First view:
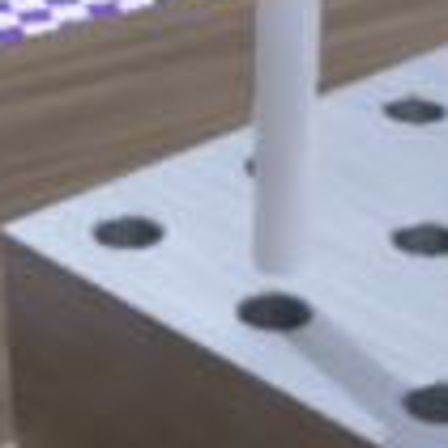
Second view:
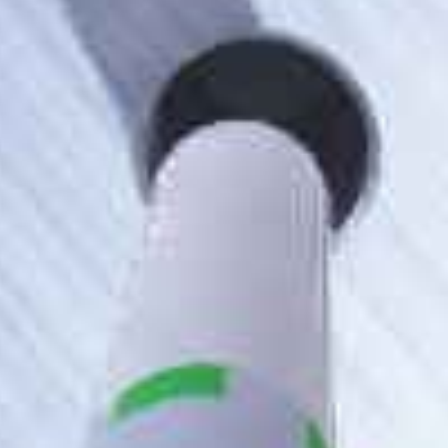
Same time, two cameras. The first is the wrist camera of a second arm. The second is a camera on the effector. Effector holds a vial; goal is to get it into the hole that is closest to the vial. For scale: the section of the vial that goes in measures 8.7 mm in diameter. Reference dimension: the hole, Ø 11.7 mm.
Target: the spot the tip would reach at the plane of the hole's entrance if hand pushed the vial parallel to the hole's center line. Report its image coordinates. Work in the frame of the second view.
[245, 177]
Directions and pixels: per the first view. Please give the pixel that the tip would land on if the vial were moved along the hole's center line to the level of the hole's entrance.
[278, 306]
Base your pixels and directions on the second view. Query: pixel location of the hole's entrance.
[256, 153]
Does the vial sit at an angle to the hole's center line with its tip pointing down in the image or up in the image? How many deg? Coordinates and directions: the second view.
0°
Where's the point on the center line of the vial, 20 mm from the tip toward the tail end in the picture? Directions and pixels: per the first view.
[284, 141]
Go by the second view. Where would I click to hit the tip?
[240, 206]
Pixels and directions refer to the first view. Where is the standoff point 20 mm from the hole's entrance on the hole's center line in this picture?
[280, 191]
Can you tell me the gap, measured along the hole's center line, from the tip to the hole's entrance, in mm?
7.3
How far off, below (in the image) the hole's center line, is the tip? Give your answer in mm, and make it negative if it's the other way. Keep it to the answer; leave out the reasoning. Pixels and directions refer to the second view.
1.2
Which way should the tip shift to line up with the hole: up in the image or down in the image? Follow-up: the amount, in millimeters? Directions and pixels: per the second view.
1.2 mm up
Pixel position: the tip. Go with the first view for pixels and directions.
[280, 264]
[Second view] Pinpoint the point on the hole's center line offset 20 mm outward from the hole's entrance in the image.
[244, 237]
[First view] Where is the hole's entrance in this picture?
[275, 310]
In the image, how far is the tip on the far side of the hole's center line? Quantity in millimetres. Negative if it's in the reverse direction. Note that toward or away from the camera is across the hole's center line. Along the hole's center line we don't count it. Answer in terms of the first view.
1.3
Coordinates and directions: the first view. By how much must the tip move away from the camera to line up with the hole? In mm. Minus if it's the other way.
-1.3
